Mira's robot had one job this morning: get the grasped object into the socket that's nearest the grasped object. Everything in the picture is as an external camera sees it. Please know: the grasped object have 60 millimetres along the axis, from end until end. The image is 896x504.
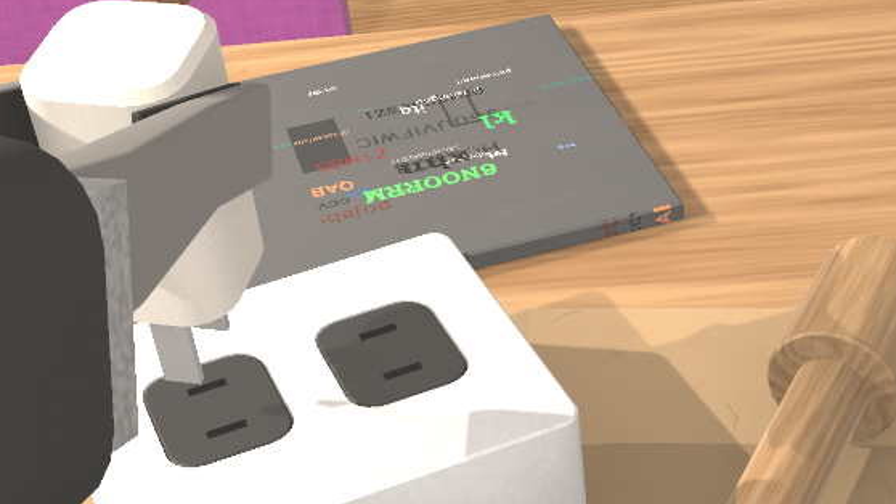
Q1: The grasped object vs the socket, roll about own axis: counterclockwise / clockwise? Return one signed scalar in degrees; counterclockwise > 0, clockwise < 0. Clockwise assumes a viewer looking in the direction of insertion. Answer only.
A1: -36
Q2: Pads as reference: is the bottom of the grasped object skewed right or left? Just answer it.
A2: Left
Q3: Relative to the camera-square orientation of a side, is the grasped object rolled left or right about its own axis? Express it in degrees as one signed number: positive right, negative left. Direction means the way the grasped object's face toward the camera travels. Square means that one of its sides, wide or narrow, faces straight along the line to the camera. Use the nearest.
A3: -30
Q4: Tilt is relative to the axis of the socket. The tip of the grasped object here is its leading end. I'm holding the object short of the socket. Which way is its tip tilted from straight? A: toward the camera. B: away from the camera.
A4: B
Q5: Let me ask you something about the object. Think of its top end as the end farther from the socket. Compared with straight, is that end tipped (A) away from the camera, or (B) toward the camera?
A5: B
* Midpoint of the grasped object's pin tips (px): (198, 354)
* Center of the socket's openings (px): (216, 407)
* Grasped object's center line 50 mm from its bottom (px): (132, 103)
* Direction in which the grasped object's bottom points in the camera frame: [0.07, 0.73, 0.68]
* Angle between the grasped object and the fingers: 62 deg
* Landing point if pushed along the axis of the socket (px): (212, 410)
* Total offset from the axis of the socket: 0.9 mm
